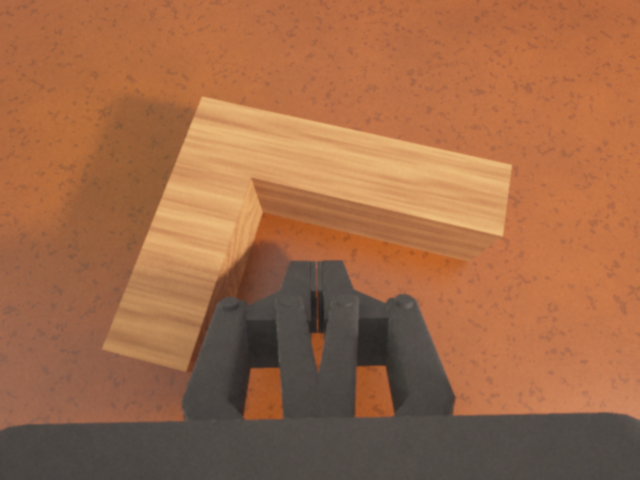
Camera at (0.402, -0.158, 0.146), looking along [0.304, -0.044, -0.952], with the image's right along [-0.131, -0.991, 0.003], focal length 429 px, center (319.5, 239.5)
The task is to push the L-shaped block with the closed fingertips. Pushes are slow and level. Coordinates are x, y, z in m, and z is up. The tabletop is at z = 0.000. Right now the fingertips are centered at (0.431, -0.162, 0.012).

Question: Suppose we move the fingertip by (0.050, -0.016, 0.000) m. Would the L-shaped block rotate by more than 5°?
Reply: Yes.

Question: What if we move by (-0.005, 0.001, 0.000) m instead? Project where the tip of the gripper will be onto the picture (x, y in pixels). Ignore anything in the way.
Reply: (315, 296)

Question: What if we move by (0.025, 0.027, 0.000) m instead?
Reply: (226, 217)

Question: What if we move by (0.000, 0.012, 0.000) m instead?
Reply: (279, 286)

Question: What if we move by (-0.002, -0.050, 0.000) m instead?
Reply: (471, 267)
